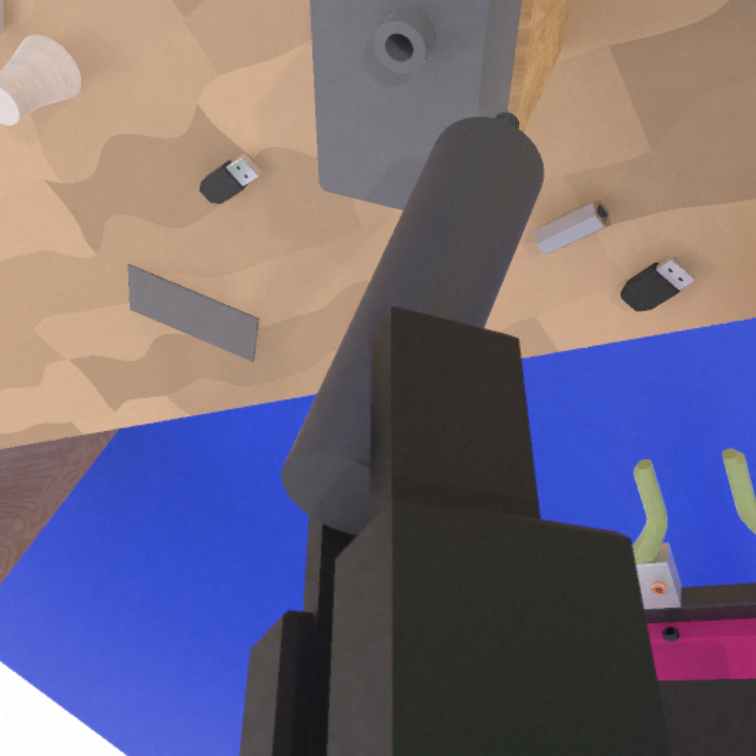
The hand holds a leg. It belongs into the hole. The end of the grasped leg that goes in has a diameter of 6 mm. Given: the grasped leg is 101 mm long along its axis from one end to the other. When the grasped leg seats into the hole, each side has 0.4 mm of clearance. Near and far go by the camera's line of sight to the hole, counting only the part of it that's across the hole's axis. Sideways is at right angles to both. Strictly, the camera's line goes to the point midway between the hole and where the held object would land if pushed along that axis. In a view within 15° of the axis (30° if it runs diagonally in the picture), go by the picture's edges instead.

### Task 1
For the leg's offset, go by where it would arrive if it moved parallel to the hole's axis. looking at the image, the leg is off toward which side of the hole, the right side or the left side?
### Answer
the right side
